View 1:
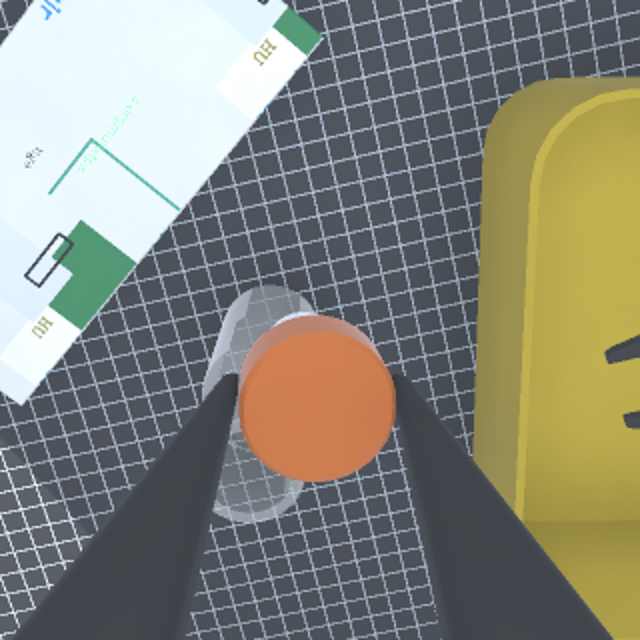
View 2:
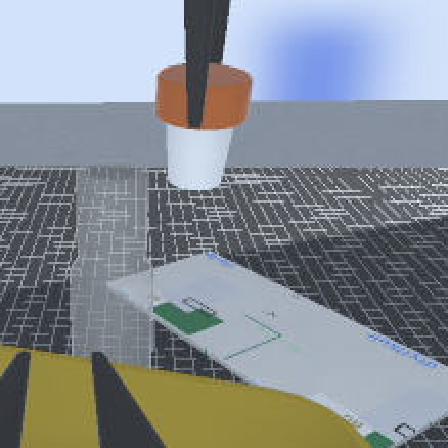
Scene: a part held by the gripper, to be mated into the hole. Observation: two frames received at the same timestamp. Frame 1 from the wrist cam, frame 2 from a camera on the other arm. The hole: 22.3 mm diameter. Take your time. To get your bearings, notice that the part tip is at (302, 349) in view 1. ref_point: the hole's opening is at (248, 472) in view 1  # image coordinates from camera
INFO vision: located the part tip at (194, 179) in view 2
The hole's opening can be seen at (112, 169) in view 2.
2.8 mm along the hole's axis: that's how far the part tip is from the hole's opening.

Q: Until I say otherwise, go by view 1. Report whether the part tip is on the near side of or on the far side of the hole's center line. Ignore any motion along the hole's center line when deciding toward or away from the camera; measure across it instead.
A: Near side
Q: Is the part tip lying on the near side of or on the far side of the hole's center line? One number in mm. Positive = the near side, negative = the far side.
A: 35.1
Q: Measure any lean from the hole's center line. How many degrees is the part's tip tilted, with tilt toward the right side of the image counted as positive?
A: -5°
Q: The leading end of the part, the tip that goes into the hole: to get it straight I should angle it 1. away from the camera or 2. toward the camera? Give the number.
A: 2
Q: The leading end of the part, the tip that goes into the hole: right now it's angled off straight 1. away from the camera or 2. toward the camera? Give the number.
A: 1
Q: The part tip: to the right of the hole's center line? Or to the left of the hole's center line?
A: Right
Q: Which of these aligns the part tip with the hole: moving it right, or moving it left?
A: Left
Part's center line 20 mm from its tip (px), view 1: (310, 379)
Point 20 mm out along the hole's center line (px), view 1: (240, 518)
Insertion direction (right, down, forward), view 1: [0.00, -0.24, 0.97]
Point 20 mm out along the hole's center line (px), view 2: (112, 118)
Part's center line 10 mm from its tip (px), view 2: (196, 153)
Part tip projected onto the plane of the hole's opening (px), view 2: (193, 187)
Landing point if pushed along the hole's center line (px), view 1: (303, 345)
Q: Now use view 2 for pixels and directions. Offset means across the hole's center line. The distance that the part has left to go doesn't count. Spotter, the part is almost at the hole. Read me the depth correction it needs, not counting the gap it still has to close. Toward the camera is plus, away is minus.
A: -20.2 mm
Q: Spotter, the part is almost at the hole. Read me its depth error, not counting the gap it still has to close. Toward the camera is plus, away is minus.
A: +20.2 mm
